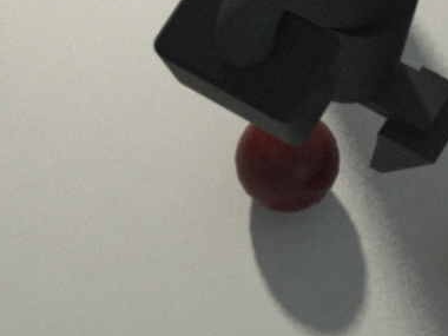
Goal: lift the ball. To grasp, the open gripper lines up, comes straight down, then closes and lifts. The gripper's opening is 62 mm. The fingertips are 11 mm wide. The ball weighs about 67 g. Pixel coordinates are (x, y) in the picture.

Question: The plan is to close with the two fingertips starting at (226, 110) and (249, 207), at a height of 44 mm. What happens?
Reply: It slips out as the fingers close.
